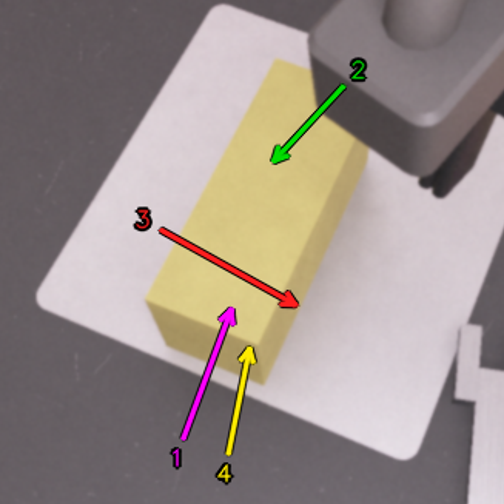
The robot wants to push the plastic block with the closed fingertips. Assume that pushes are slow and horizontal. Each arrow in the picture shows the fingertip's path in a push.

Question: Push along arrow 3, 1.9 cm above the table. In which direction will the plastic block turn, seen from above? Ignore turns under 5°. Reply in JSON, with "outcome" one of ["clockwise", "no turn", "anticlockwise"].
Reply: {"outcome": "anticlockwise"}
